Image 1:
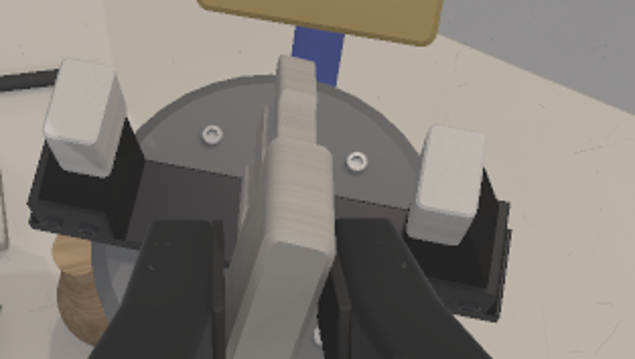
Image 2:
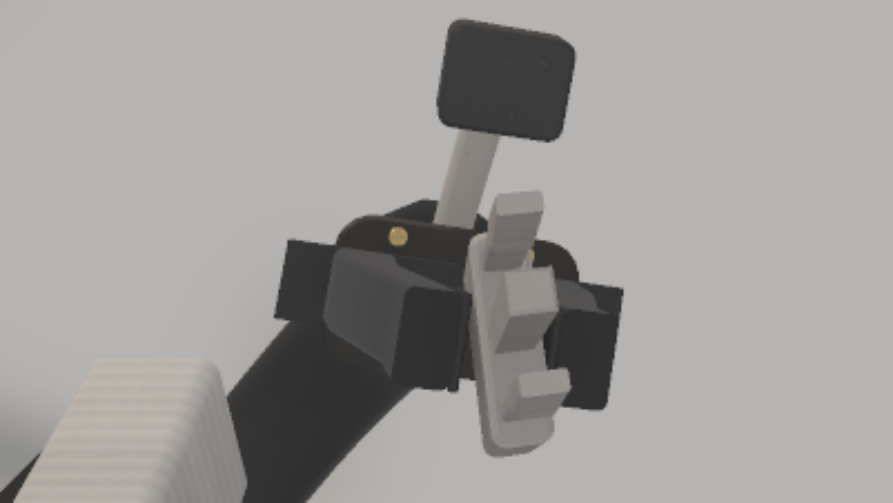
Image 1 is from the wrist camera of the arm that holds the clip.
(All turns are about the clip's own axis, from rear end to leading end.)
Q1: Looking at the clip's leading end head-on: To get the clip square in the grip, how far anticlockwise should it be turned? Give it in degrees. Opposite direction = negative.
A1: -14
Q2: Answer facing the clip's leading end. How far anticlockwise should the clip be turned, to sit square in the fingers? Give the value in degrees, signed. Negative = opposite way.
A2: -14
